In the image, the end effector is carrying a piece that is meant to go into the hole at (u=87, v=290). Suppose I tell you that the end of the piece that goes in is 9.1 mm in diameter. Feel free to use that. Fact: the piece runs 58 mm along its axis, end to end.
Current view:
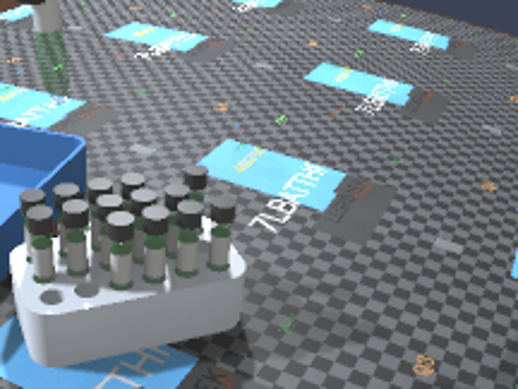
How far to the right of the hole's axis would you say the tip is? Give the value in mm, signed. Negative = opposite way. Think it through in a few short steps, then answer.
Tip at (59, 104), hole at (87, 290)
Gap along the axis ≈ 87.1 mm
Pushed straight in, it lands at (70, 301)
Its miss has a component of 17.4 px left
Scale that way ≈ 2.39 px/mm
Offset = 17.4 / 2.39 = 7.3 mm
Final answer: -7.3

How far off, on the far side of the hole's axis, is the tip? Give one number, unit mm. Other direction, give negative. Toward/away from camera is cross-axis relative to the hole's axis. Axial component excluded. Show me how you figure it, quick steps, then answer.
Tip at (59, 104), hole at (87, 290)
Gap along the axis ≈ 87.1 mm
Pushed straight in, it lands at (70, 301)
Its miss has a component of 10.0 px to the near side
Scale that way ≈ 1.47 px/mm
Offset = 10.0 / 1.47 = 6.8 mm
Final answer: -6.8

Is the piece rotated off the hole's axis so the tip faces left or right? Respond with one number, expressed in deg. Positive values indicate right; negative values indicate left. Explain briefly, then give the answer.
Tip at (59, 104)
30 mm back along its center line: (48, 23)
If it were straight, that would be at (56, 21)
The difference has a component of 8.1 px left
At about 3.04 px/mm, that's 8.1 / 3.04 = 2.7 mm
Its back end leans asin(2.7 / 30) = 5° that way, so its tip points right
Final answer: +5

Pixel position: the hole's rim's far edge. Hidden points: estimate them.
(86, 282)

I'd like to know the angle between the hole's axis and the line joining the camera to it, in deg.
53°

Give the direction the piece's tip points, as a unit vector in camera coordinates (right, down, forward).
[0.07, 0.74, 0.67]
